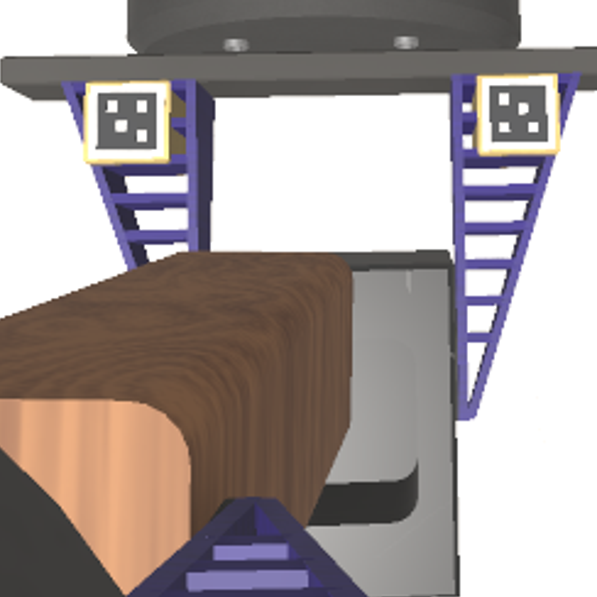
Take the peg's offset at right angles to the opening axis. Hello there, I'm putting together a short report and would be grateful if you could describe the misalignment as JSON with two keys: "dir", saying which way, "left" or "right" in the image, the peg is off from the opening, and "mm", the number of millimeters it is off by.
{"dir": "left", "mm": 11}

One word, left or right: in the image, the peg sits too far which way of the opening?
left

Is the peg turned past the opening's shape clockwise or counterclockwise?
clockwise

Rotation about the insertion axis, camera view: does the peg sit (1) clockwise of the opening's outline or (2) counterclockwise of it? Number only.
1

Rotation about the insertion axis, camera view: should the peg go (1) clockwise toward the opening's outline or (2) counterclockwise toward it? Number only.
2

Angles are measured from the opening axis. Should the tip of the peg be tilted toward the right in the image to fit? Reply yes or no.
no

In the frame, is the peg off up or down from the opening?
up
